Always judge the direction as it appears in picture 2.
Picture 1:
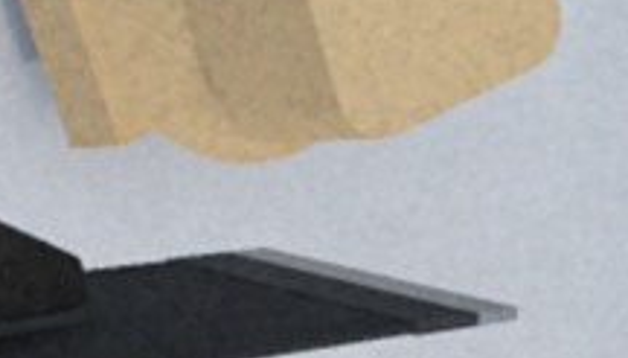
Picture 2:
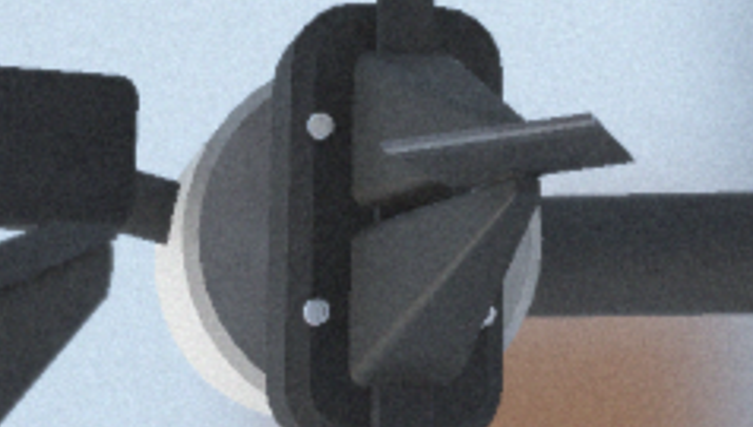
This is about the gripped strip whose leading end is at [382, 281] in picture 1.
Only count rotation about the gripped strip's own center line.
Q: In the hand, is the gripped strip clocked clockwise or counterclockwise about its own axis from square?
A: counterclockwise
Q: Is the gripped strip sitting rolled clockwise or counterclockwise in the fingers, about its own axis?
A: counterclockwise
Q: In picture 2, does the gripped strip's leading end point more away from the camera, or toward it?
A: toward
